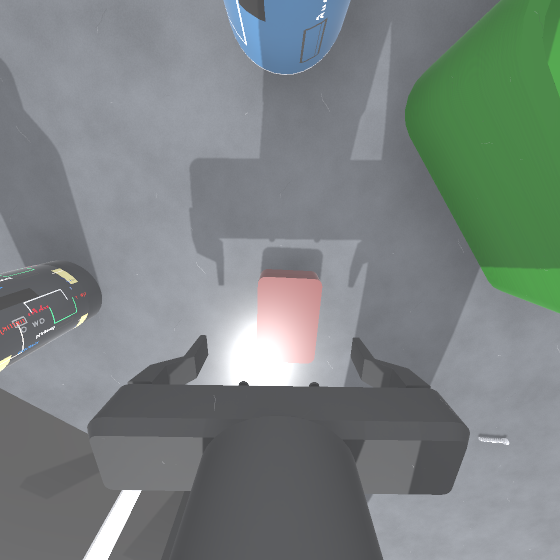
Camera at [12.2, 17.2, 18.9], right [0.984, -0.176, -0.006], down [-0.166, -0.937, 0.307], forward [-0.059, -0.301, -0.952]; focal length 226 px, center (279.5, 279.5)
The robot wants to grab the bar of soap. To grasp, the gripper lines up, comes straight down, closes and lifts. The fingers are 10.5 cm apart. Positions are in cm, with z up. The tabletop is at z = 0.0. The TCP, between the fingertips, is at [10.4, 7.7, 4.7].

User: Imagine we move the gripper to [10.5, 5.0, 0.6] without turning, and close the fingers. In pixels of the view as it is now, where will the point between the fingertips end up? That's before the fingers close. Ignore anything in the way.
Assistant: [286, 345]

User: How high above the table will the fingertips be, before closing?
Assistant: 0.6 cm

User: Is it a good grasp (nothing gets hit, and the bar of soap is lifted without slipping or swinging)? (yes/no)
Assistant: yes
